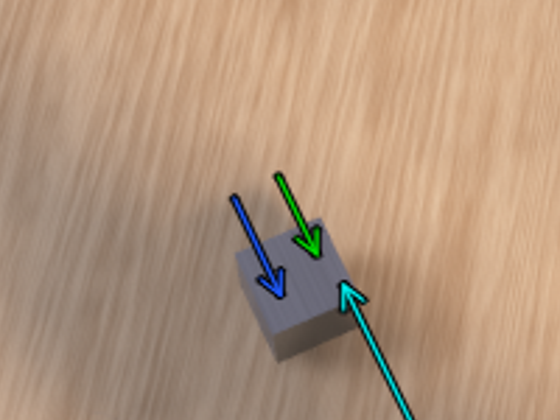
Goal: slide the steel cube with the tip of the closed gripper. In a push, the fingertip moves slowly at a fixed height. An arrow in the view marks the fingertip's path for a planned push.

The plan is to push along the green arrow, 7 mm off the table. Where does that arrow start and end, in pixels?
From (278, 176) to (316, 254)

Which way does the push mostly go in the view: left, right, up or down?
down

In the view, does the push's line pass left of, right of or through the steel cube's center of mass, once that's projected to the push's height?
Right of it

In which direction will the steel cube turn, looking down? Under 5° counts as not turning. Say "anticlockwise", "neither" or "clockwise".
clockwise
